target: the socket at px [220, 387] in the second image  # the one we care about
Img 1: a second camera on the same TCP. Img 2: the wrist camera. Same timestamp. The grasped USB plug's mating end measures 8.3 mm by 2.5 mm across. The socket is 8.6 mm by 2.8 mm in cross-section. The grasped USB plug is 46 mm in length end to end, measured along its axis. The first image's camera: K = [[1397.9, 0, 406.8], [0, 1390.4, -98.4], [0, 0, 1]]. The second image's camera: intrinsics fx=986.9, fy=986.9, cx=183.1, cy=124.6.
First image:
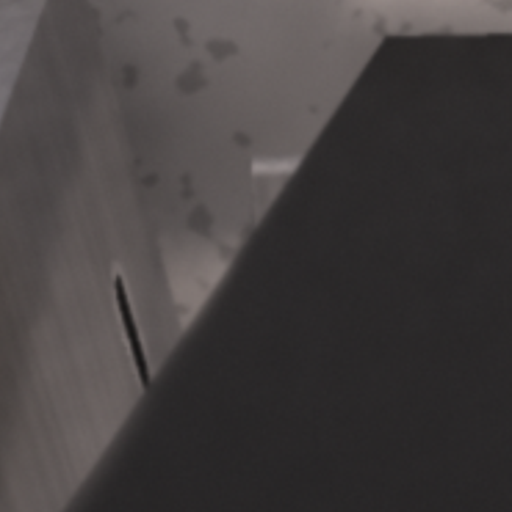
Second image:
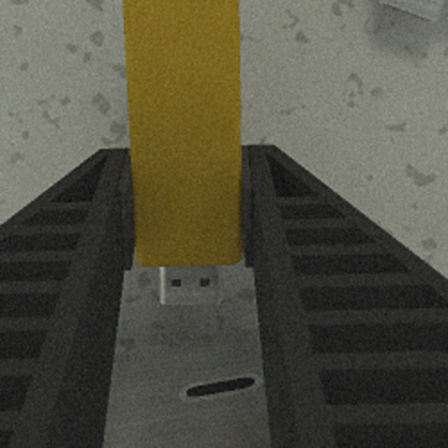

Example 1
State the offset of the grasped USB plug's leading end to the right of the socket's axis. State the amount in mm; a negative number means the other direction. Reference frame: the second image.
-1.4
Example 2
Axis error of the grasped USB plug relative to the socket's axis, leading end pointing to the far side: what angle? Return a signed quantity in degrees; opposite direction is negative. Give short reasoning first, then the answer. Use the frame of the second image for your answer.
If it were straight, the grasped USB plug would be seen about 68° from end-on
It's seen about 61° from end-on
Its tail end leans 68 - 61 = 7° to the near side, so its leading end points to the far side
Answer: 7
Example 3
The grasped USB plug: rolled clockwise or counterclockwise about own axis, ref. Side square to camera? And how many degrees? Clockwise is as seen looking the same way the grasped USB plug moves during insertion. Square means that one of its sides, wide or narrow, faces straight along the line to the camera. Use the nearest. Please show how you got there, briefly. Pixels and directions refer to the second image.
Across its leading end, its midline runs from (159, 301) to (222, 300)
Square to the camera, that would run from (159, 302) to (222, 300)
So it's rolled about 1° clockwise
Answer: clockwise, 1°
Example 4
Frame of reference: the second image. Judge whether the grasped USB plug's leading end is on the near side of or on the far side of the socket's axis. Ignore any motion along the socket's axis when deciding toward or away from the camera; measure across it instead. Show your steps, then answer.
The second image: leading end at (191, 301), socket at (220, 387)
The first image: leading end at (252, 210), socket at (132, 335)
Let g be the gap along the axis, d the offset away from the second image's camera, and s the offset to the right in the second image
s ≈ -1.4 mm
In the second image it looks 11.3 mm out along the axis: 0.89 g + 0.46 d = 11.3
In the first image it looks -6.4 mm across the axis (down is positive): -0.61 d + 0.79 s = -6.4
Solving: g = 8.2 mm, d = 8.7 mm
Answer: far side
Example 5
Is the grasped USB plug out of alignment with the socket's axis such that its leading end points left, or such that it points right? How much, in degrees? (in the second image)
left, 9°
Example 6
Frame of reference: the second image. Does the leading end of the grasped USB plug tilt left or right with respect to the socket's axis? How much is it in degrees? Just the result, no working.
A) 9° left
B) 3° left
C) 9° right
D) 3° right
A
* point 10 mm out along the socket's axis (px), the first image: (285, 300)
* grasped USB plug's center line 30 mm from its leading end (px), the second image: (184, 78)
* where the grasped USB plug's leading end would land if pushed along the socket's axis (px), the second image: (203, 359)
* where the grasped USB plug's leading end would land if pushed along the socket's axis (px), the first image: (134, 236)
